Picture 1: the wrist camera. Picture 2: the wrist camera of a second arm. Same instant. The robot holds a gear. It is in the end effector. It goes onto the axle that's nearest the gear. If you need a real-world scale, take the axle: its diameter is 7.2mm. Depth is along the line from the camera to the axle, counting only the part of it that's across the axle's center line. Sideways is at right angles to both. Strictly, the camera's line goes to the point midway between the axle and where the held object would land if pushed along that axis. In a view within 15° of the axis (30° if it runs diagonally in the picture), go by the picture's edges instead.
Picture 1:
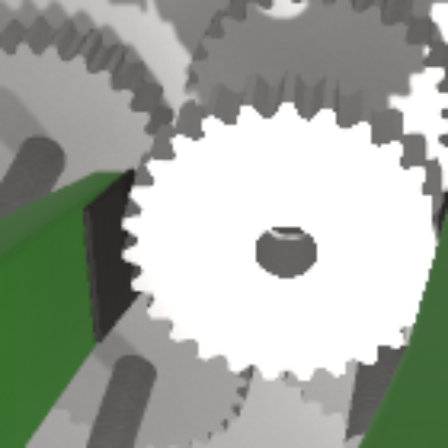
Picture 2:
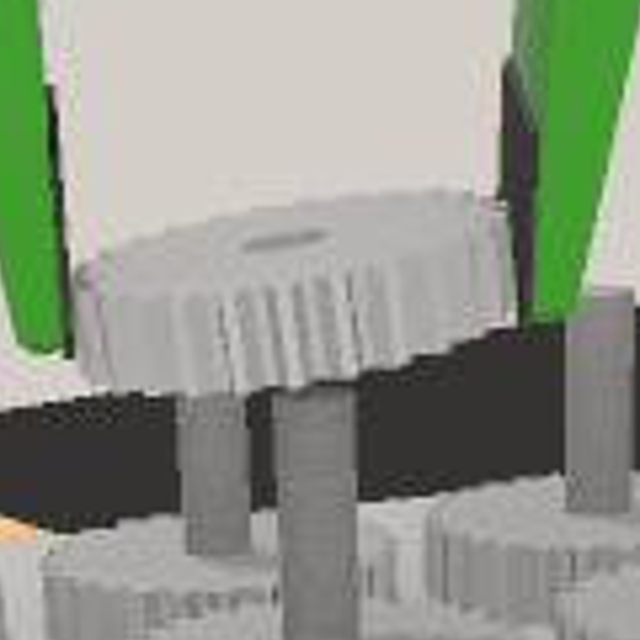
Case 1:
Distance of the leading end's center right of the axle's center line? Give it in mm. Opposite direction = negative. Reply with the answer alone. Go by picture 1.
+0.2

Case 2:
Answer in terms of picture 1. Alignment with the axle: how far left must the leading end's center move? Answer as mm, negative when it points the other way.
+0.2

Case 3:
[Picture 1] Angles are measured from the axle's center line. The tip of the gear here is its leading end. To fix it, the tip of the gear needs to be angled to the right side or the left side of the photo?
It needs to be angled to the right side.

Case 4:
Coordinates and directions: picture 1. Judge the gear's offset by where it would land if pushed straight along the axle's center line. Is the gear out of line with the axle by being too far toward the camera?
Yes

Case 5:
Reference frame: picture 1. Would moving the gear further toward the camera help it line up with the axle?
No

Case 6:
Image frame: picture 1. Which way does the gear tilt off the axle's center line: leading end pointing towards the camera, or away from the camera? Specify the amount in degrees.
5° away
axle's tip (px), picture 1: (288, 212)
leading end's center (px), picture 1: (290, 214)
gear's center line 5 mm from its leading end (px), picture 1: (287, 237)
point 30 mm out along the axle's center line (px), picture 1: (244, 377)
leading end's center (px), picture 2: (297, 335)
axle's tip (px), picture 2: (313, 393)
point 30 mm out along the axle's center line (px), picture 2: (299, 27)
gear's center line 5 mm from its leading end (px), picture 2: (289, 276)
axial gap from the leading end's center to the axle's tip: 5.7 mm
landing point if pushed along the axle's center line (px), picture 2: (300, 401)
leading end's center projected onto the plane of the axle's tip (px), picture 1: (297, 187)
